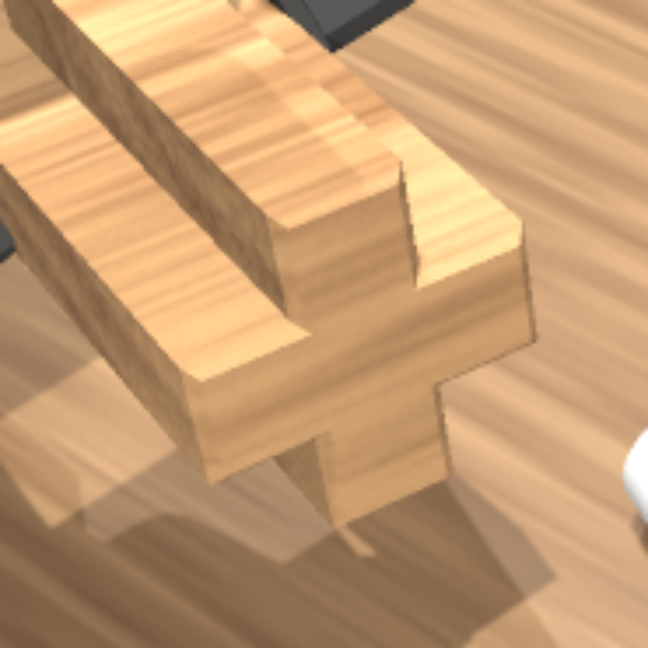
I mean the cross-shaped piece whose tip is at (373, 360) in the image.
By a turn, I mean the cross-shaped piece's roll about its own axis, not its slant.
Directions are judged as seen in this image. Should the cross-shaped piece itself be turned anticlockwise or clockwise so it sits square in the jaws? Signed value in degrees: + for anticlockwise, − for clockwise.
+11
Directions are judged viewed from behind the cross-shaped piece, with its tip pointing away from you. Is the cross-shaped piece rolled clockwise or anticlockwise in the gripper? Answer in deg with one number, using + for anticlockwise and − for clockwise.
+11
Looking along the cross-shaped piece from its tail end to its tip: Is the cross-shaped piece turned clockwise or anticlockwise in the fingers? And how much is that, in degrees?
Anticlockwise, 11 deg
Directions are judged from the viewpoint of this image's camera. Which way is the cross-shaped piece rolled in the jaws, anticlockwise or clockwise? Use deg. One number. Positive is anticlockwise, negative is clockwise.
-11
